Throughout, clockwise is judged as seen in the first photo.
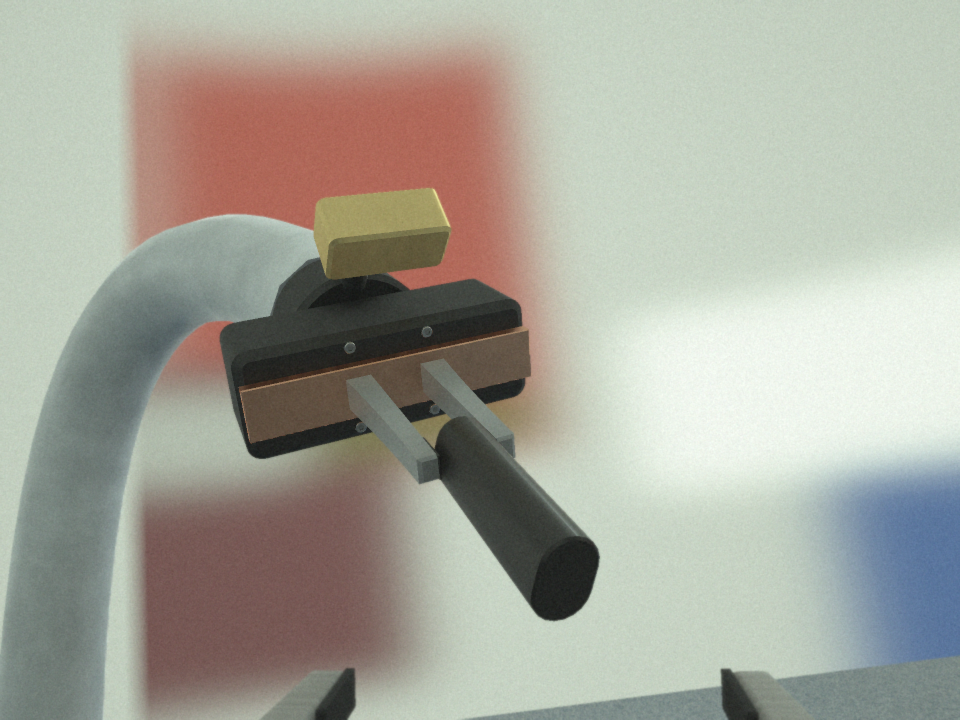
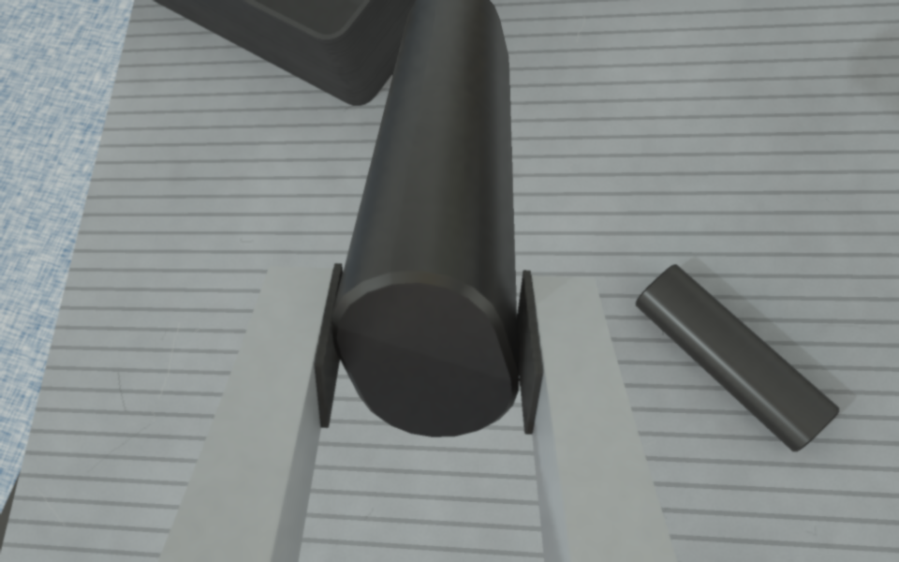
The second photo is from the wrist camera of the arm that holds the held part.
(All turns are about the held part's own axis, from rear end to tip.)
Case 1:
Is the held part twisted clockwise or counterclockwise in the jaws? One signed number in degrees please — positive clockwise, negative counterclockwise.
18
